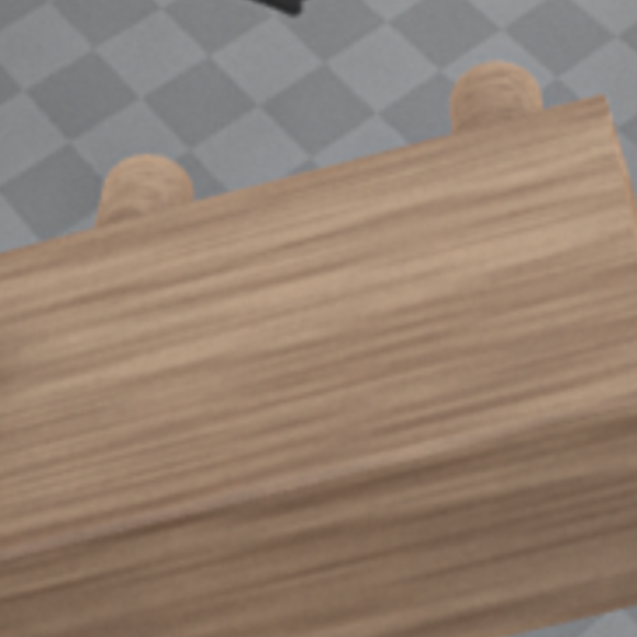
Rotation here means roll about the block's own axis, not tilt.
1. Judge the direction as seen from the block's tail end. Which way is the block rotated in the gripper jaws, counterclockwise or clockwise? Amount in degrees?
16 degrees counterclockwise
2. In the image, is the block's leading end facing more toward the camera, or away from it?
Away
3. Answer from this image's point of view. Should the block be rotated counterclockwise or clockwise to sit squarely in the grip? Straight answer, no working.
Clockwise
